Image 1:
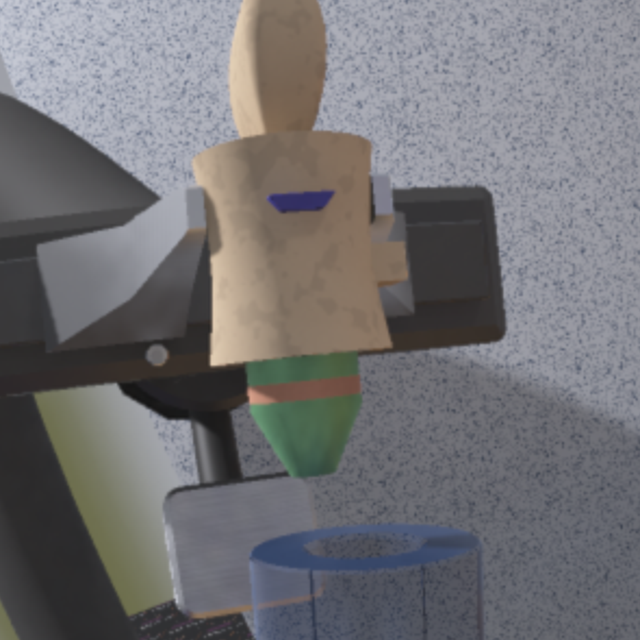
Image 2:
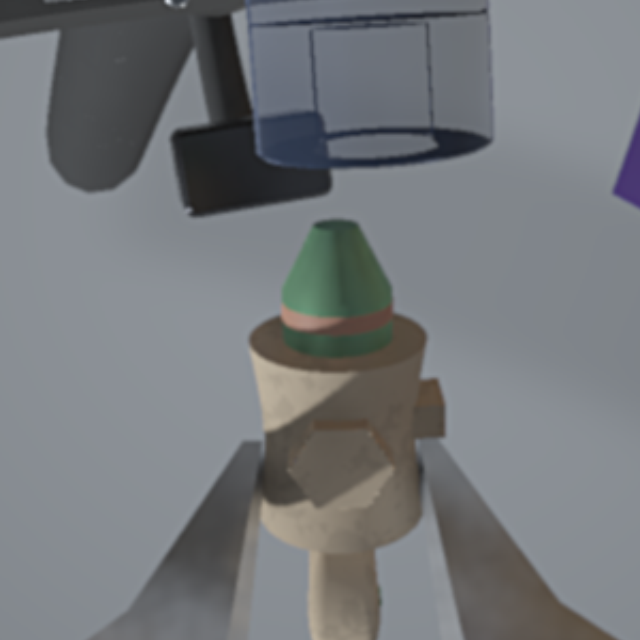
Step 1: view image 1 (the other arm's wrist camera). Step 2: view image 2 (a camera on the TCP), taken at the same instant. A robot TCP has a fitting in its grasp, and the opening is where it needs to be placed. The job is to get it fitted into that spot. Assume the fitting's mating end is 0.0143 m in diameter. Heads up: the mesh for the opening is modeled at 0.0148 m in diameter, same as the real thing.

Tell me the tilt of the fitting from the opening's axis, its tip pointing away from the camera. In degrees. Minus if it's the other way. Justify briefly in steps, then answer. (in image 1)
Tip at (313, 473)
50 mm back along its center line: (276, 92)
If it were straight, that would be at (294, 91)
The difference has a component of 0.5 px closer to the camera
At about 2.29 px/mm, that's 0.5 / 2.29 = 0.2 mm
Its back end leans asin(0.2 / 50) = 0° that way
Final answer: 0

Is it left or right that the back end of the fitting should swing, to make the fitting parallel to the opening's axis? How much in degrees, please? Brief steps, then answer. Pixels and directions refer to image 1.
Tip at (313, 473)
50 mm back along its center line: (276, 92)
If it were straight, that would be at (294, 91)
The difference has a component of 18.5 px left
At about 7.66 px/mm, that's 18.5 / 7.66 = 2.4 mm
Its back end leans asin(2.4 / 50) = 3° that way, so its tip points right
Final answer: 3 deg right

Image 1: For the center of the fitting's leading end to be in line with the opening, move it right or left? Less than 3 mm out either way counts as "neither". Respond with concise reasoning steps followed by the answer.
Tip at (313, 473), opening at (365, 544)
Gap along the axis ≈ 9.2 mm
Pushed straight in, it lands at (317, 544)
Its miss has a component of 47.3 px left
Scale that way ≈ 7.75 px/mm
Offset = 47.3 / 7.75 = 6.1 mm
Final answer: right

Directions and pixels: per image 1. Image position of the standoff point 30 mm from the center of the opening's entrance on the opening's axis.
(352, 308)

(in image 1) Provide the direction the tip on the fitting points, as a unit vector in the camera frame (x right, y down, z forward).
[0.10, 0.99, 0.10]

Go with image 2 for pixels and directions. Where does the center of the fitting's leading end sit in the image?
(335, 224)

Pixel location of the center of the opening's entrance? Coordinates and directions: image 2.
(375, 145)

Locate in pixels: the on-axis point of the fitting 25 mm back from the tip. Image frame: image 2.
(339, 404)

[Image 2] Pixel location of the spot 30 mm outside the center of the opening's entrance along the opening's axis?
(387, 363)

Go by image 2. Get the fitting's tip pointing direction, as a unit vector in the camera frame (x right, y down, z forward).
[-0.01, -0.98, -0.22]

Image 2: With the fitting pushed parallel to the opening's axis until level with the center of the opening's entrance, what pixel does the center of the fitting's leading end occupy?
(331, 152)

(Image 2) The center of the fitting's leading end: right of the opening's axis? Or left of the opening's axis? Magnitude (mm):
5.6 mm left

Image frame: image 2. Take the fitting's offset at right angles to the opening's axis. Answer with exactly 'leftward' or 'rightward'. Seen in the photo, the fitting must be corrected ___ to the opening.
rightward
